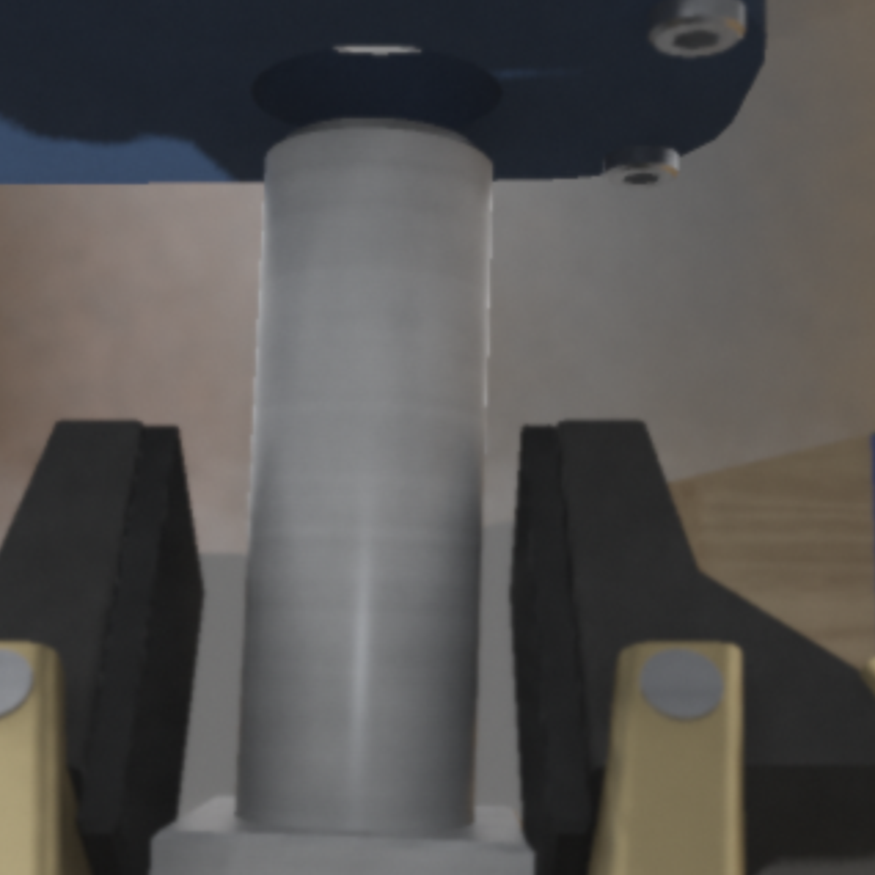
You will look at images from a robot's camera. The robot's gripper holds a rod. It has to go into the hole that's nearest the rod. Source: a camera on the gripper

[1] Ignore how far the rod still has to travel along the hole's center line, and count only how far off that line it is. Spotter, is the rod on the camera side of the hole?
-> No
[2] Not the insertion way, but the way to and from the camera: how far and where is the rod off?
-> 6.0 mm too far from the camera
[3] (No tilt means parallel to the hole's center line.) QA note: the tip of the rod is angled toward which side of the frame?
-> Right
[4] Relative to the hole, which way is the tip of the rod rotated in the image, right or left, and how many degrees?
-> Right, 2 degrees
